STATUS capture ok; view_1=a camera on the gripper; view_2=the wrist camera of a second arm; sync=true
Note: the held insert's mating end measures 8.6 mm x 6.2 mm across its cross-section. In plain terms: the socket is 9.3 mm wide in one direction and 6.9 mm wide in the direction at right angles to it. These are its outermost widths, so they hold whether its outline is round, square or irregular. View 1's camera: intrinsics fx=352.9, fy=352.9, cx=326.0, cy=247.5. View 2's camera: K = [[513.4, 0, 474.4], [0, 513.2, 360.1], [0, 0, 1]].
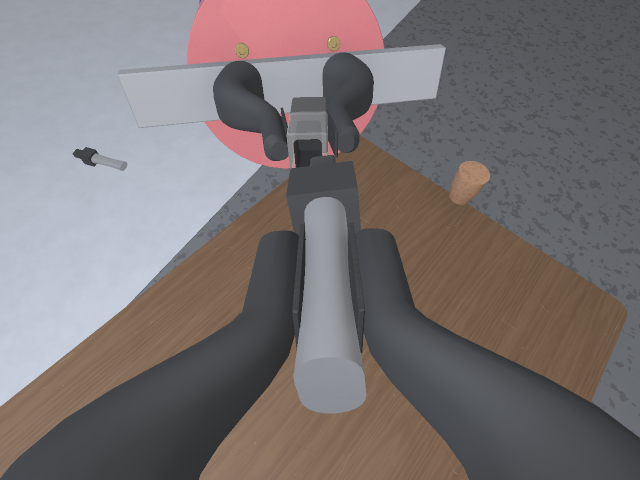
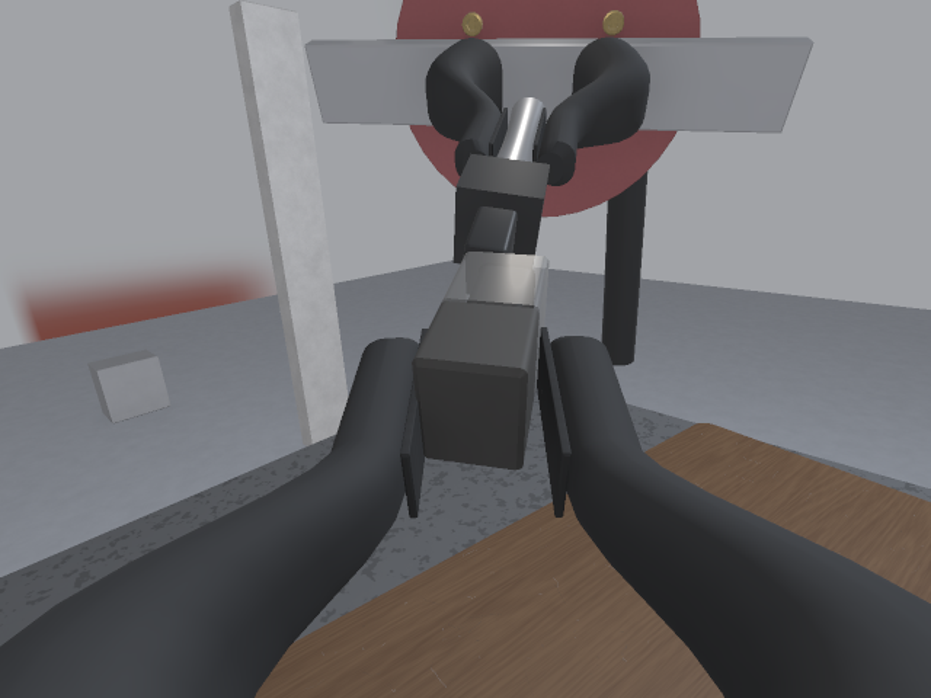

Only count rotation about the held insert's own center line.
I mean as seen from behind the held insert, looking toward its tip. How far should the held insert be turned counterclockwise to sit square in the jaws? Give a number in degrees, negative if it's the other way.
-6
